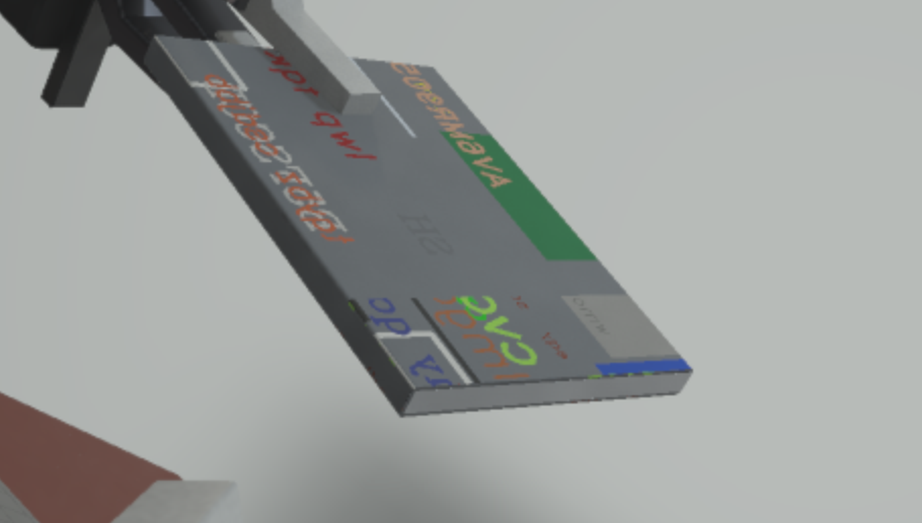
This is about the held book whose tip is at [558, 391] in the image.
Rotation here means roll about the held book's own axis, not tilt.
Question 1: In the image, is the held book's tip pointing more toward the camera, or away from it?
toward
